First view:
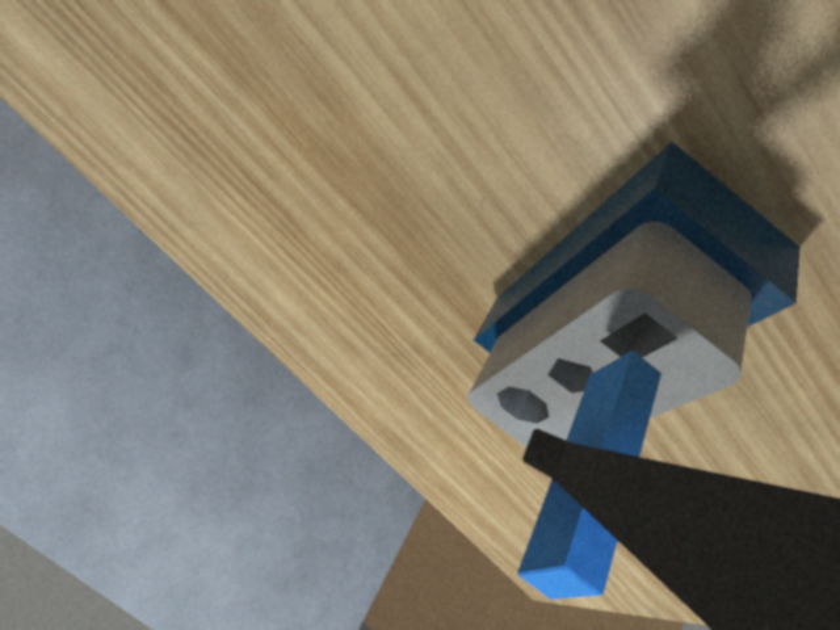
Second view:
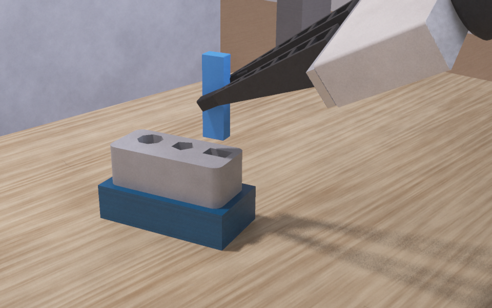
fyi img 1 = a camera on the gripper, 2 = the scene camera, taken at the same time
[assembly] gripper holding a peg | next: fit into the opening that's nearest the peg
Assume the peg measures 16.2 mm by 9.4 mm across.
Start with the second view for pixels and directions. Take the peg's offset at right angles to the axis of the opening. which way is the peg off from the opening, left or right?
left

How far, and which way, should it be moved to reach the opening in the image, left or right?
1 mm right

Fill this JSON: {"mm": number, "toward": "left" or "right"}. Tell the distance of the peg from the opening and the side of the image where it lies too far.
{"mm": 1, "toward": "left"}
